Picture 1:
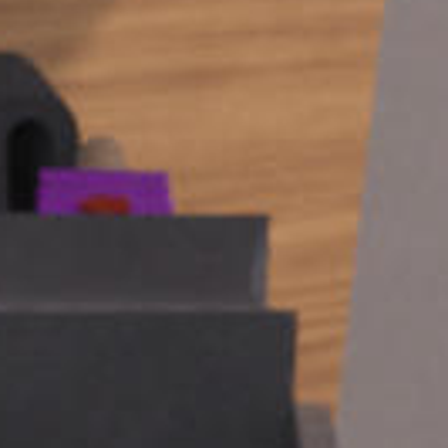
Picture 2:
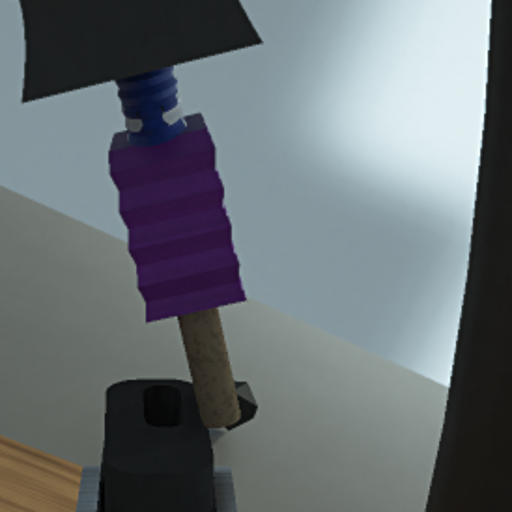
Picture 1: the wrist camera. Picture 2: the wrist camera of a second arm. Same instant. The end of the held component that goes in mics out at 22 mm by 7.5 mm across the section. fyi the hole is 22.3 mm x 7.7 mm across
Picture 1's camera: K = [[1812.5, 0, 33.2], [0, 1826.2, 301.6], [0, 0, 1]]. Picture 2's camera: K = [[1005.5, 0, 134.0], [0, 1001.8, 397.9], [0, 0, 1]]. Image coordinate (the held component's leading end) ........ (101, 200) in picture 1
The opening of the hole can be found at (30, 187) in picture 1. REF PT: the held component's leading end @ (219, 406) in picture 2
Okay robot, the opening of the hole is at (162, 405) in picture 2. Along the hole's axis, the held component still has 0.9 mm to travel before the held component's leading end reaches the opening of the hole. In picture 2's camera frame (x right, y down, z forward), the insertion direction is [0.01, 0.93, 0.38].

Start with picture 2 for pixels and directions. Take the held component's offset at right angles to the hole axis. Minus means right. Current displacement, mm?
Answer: -11.2 mm
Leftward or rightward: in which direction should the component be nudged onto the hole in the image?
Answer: Leftward
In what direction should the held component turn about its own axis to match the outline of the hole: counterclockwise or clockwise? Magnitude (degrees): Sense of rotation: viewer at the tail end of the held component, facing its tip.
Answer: Counterclockwise, 2°
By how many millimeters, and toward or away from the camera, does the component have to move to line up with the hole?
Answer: 2.3 mm away from the camera.
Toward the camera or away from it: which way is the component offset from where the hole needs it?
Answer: Toward
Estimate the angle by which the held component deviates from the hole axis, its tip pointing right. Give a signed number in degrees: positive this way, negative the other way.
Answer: 13
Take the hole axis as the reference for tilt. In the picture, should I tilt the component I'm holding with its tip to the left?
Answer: Yes
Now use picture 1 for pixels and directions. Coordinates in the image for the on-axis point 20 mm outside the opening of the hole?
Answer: (58, 231)
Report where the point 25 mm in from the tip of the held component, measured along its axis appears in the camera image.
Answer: (103, 258)
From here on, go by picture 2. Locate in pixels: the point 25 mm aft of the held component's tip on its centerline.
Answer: (192, 286)
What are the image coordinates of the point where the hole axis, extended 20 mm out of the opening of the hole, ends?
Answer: (163, 309)
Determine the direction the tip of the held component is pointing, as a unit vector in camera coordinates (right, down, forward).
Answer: [0.23, 0.90, 0.36]
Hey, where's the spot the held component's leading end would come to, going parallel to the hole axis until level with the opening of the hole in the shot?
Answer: (219, 410)
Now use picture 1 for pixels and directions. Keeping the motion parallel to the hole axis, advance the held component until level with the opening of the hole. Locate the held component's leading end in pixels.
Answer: (99, 198)
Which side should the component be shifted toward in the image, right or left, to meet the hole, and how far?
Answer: Left, 11.1 mm
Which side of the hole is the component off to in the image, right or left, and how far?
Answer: Right, 11.1 mm
